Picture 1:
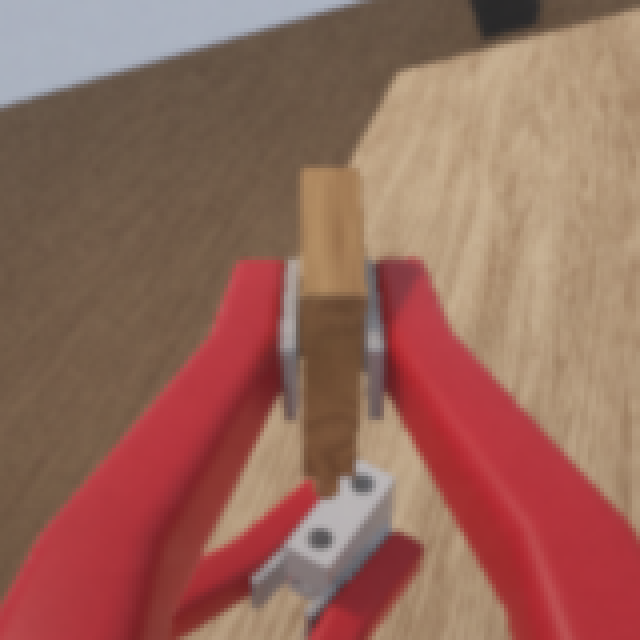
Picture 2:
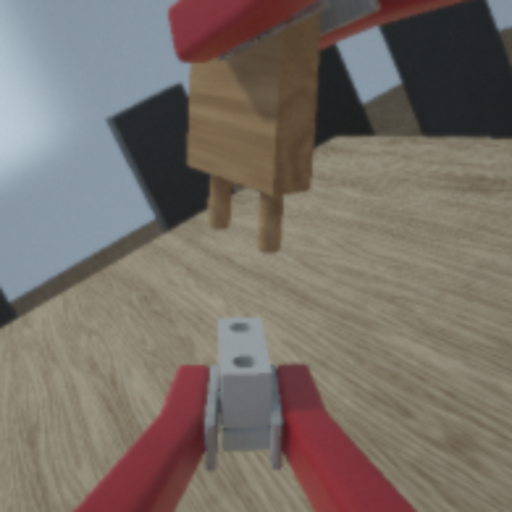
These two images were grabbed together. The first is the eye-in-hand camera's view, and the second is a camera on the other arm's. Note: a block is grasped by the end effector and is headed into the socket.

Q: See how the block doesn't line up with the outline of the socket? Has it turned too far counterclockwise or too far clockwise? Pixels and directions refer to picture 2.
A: counterclockwise
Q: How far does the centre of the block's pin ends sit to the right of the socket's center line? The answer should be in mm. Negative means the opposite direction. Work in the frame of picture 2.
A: 0.1
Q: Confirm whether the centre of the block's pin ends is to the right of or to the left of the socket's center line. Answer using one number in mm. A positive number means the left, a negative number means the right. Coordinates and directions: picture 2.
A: -0.1
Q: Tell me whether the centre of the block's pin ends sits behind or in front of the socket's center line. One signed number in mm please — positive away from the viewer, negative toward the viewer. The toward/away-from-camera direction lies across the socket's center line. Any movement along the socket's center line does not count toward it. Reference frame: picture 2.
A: -5.9
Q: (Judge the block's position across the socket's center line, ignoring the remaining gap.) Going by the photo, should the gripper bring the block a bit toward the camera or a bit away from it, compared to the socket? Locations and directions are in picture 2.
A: A bit away from the camera, 5.9 mm.
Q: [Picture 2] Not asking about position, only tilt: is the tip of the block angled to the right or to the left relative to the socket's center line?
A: left
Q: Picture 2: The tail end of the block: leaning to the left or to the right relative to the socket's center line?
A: right
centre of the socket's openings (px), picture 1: [341, 511]
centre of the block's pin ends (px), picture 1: [326, 454]
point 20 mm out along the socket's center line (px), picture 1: [341, 464]
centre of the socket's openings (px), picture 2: [242, 343]
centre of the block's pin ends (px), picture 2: [243, 238]
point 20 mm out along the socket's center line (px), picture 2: [242, 271]
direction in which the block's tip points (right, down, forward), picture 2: [-0.04, 0.95, 0.30]
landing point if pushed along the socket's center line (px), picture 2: [243, 354]
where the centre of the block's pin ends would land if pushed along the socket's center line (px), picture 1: [327, 527]
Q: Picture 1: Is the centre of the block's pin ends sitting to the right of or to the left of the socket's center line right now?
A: left
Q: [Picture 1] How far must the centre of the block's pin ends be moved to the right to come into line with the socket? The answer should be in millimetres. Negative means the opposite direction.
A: 3.4
